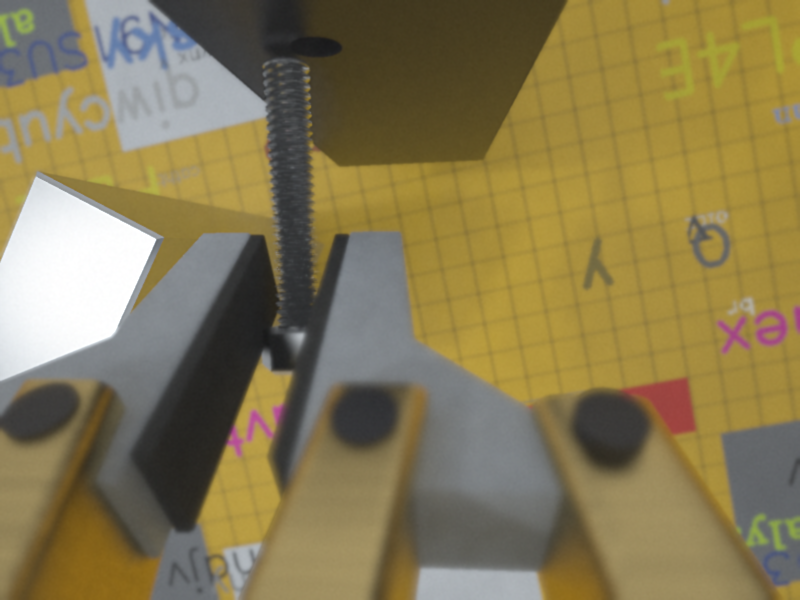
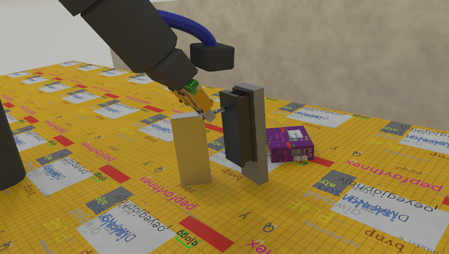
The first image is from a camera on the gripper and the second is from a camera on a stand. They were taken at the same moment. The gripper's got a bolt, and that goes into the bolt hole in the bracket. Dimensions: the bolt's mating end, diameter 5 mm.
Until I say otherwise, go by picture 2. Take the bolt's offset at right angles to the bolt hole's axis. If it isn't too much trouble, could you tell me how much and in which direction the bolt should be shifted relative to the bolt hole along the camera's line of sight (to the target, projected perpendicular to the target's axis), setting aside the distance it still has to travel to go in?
4.2 mm toward the camera
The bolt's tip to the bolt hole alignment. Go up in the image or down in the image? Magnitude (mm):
Up, 0.4 mm
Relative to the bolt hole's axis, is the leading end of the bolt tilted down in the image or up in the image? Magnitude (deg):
0.0°
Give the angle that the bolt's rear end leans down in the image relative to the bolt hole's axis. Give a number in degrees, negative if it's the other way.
0.0
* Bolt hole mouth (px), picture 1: (315, 47)
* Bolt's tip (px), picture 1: (285, 64)
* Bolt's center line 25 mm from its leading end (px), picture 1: (298, 299)
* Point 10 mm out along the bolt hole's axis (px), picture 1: (320, 148)
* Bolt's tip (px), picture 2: (223, 109)
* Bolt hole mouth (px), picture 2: (225, 108)
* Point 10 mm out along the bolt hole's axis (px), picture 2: (218, 110)
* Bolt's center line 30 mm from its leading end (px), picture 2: (202, 116)
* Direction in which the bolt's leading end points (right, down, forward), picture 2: [0.82, -0.28, 0.50]
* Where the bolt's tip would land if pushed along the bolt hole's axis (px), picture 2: (224, 109)
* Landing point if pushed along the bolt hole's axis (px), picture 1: (285, 57)
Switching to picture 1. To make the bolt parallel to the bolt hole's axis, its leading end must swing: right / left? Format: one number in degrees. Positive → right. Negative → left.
0.0
